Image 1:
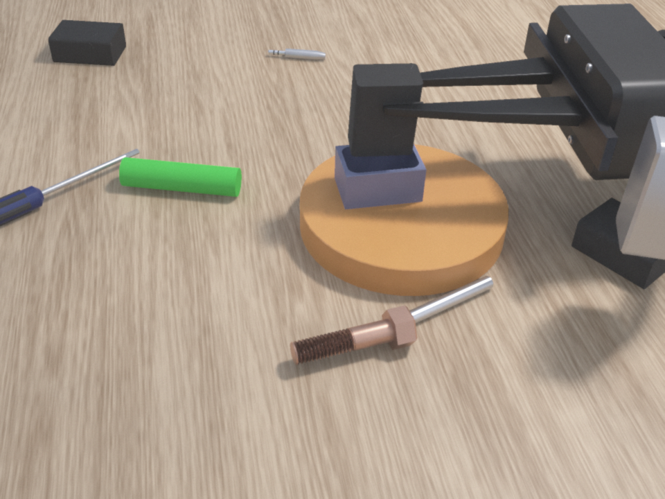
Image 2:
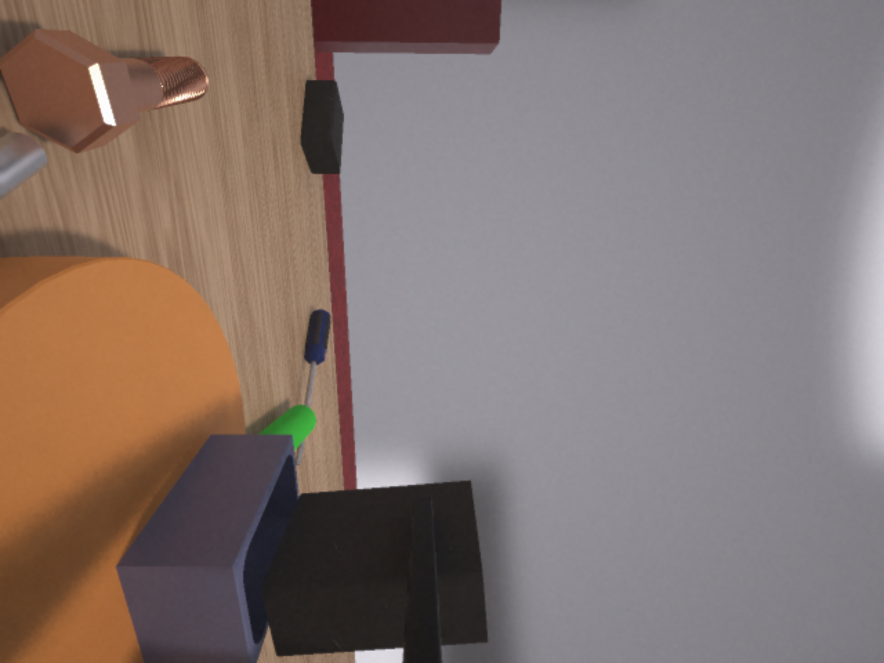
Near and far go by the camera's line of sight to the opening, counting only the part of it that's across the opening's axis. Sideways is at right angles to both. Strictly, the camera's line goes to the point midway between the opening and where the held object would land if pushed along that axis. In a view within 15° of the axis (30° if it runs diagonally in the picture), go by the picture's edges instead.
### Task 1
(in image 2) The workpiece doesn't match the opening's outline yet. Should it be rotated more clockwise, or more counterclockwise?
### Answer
It should be rotated more counterclockwise.
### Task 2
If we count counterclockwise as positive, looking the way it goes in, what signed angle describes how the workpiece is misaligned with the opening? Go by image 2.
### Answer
-4°
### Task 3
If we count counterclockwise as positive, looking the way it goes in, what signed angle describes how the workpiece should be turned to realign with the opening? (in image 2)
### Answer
4°
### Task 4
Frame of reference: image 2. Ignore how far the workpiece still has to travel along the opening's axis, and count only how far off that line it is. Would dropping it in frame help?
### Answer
No
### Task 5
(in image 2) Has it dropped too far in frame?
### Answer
Yes
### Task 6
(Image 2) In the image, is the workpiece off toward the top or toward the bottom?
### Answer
Bottom
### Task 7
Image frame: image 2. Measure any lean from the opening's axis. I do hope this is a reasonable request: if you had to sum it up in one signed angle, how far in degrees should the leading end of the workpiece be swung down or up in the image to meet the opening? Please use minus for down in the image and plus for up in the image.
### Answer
+4°
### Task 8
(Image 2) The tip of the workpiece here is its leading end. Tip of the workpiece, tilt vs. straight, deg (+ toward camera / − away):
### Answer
-4°
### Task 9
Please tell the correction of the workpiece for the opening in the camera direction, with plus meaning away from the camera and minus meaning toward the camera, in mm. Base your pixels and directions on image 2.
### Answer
-4.5 mm
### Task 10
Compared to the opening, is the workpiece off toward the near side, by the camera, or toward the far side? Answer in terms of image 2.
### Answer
Toward the far side, 4.5 mm.
